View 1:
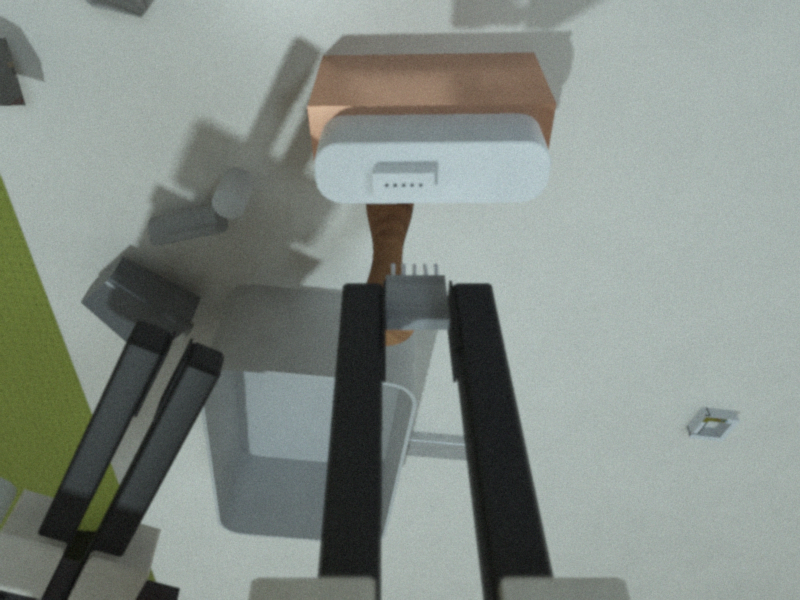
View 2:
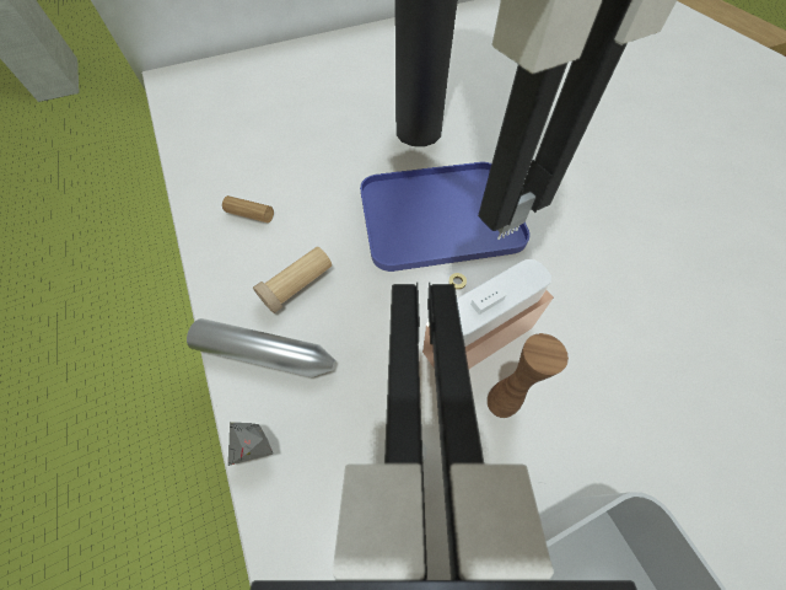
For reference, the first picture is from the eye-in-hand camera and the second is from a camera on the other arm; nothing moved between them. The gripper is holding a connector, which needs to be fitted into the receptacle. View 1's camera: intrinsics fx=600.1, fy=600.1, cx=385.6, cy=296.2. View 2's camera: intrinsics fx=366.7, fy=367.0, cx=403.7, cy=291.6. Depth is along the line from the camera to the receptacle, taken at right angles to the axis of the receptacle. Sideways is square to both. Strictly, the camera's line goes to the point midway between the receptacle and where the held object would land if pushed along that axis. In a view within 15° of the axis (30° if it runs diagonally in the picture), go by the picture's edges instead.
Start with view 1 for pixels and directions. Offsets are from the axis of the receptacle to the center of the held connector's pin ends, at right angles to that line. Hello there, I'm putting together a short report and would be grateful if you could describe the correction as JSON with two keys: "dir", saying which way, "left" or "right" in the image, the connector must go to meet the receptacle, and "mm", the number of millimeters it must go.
{"dir": "left", "mm": 3.9}
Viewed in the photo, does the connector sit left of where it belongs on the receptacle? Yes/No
No
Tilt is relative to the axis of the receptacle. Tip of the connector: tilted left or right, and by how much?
Left by 2°
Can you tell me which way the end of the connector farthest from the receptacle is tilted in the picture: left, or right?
Right
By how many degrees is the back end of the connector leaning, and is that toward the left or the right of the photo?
2°, toward the right.
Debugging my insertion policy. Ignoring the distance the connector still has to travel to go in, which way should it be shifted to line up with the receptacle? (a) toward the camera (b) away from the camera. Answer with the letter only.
b
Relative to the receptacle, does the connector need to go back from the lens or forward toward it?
Back from the lens, 7.2 mm.
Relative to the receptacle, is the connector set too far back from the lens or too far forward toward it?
Too far forward toward the lens, 7.2 mm.
